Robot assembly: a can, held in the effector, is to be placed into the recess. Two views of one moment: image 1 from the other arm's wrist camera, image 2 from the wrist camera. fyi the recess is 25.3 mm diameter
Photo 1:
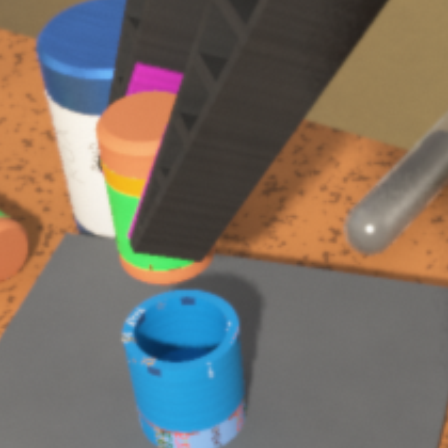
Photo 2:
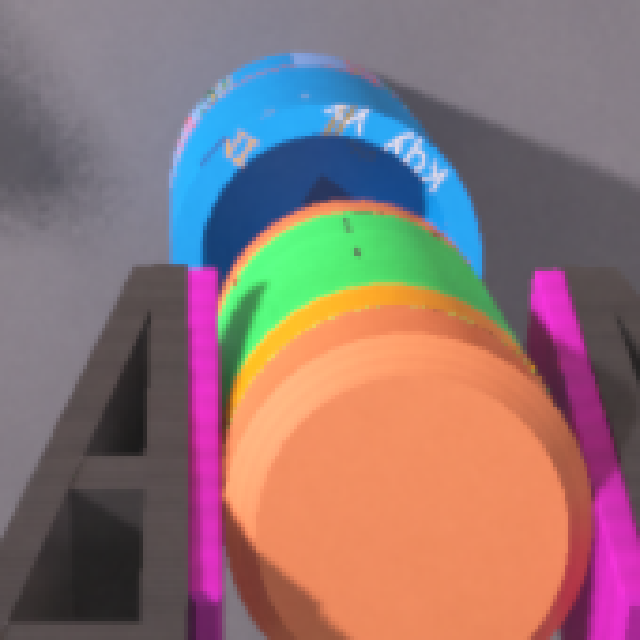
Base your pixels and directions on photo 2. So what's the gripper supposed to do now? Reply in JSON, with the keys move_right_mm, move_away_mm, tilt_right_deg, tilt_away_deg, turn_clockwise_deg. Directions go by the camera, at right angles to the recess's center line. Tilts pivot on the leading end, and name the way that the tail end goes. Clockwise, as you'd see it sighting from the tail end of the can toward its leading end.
{"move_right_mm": -0.1, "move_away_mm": 0.4, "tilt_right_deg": 0, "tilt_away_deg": 0, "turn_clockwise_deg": 0}
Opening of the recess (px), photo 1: [180, 328]
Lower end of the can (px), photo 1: [168, 258]
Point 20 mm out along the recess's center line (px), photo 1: [171, 270]
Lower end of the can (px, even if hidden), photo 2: [350, 332]
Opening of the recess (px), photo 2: [326, 260]
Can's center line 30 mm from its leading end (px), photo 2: [393, 473]
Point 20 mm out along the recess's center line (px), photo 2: [346, 322]
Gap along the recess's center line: 24.0 mm
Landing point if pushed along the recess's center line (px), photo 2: [326, 256]
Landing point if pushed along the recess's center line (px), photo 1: [179, 329]

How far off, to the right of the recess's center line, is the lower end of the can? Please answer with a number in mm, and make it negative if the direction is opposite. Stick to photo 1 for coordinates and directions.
-0.4
